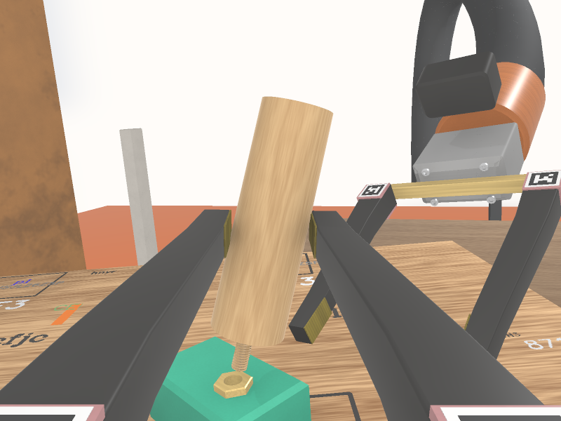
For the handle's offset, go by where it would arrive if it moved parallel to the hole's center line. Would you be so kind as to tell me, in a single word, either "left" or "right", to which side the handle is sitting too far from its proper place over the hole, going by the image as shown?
right
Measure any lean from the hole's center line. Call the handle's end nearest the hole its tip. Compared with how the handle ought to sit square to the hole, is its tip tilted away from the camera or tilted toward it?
Toward it
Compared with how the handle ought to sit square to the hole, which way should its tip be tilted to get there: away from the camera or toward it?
Away from the camera
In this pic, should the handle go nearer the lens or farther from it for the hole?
Nearer
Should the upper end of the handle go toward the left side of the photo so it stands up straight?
Yes
